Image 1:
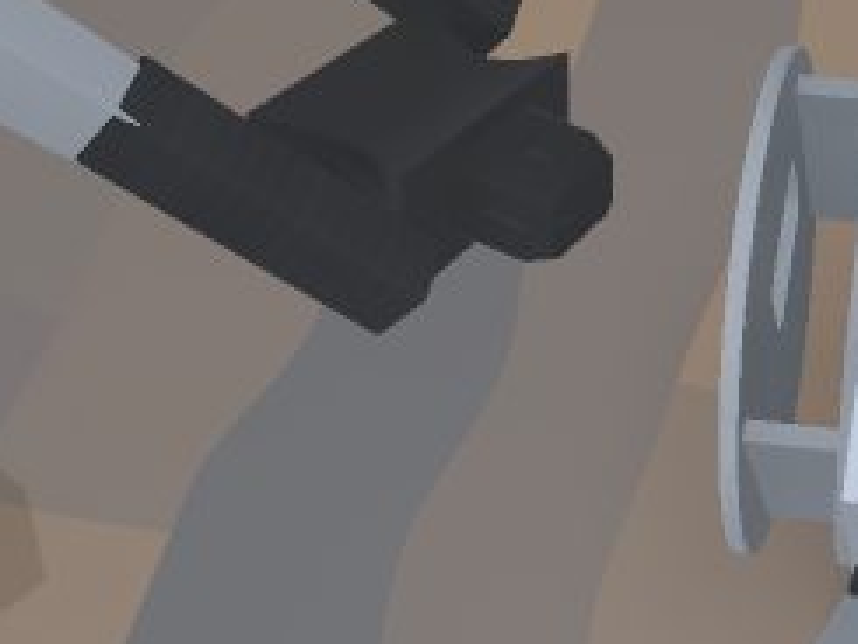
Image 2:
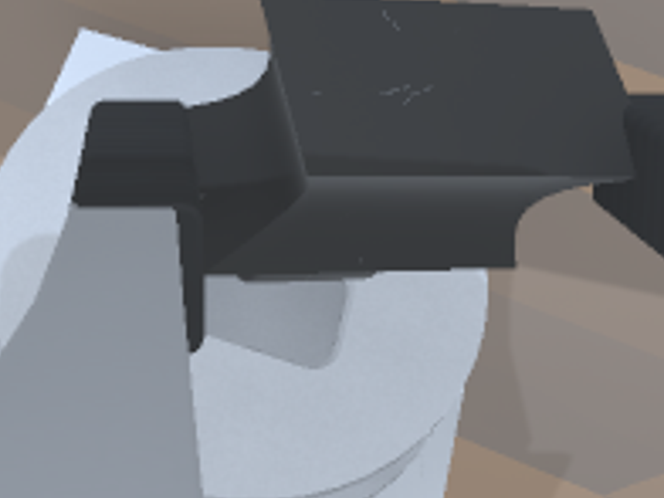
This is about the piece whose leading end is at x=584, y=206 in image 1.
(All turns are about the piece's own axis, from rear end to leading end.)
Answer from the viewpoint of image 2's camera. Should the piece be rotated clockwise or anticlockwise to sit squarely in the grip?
Clockwise

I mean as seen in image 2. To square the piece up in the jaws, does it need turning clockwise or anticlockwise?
Clockwise

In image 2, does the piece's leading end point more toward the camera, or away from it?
Away
